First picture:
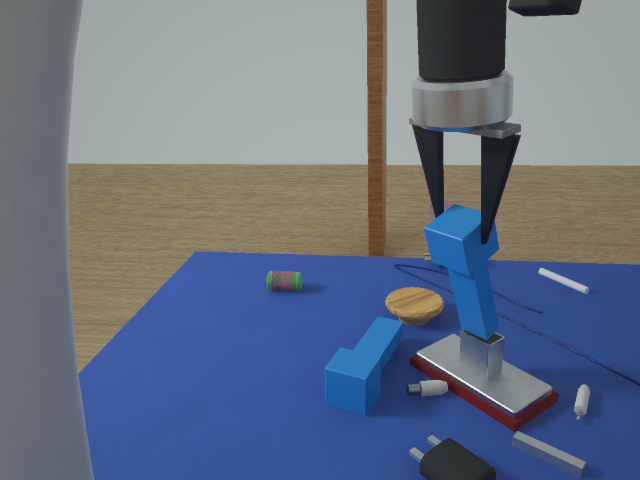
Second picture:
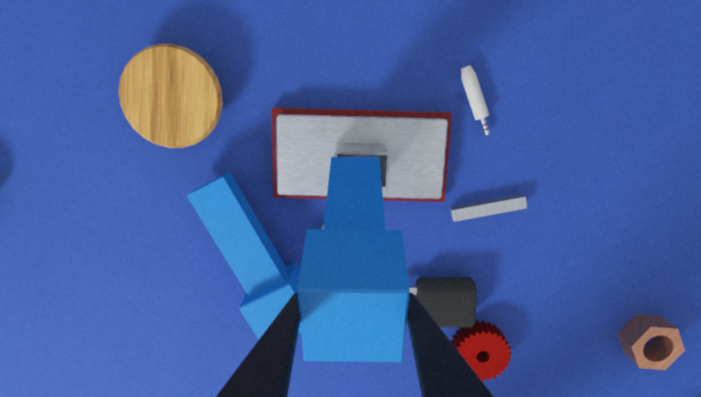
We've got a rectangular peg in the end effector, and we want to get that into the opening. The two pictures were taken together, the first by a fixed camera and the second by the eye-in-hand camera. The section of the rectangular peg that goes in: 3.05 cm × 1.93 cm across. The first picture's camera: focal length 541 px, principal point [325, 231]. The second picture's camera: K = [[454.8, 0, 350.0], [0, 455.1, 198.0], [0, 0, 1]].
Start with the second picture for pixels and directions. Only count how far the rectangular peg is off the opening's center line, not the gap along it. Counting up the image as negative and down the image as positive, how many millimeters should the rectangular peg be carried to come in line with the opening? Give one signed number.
+1 mm
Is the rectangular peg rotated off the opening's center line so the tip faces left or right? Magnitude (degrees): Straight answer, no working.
1° right
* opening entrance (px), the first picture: [482, 334]
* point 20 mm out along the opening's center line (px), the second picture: [362, 177]
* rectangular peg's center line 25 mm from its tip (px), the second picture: [354, 191]
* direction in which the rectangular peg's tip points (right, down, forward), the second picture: [0.01, -0.55, 0.84]
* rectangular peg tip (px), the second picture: [355, 170]
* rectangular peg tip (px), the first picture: [479, 328]
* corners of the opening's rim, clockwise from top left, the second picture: [337, 153], [387, 155], [385, 186], [336, 185]
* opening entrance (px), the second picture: [361, 170]
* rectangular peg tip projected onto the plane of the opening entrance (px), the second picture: [355, 169]
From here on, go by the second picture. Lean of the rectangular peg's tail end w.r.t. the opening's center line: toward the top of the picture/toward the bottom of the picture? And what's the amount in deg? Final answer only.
18° down
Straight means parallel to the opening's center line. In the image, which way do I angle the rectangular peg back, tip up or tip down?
Tip down
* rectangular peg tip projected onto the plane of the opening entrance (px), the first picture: [479, 332]
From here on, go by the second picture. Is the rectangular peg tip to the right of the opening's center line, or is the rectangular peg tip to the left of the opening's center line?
left
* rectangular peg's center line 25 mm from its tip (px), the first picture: [476, 309]
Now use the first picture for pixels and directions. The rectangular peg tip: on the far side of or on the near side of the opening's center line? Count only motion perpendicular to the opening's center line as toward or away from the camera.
far side
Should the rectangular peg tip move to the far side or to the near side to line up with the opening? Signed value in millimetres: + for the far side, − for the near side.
-3
